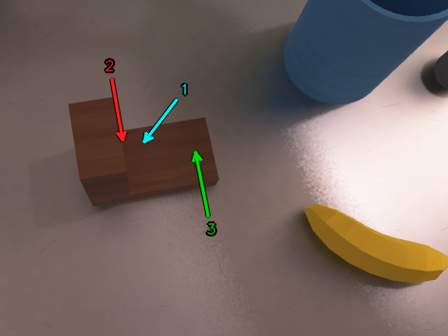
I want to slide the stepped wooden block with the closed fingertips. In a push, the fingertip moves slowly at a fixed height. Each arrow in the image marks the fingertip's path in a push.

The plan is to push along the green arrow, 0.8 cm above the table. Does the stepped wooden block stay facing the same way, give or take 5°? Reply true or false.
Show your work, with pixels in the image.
The push goes from (208, 216) to (195, 152).
In the image, it goes mostly up.
The center of mass is at (126, 157). Projected to the push's height, it's at (127, 165).
The push's line passes right of the center of mass.
Pushing up, right of the center of mass, turns it counterclockwise.
Answer: false
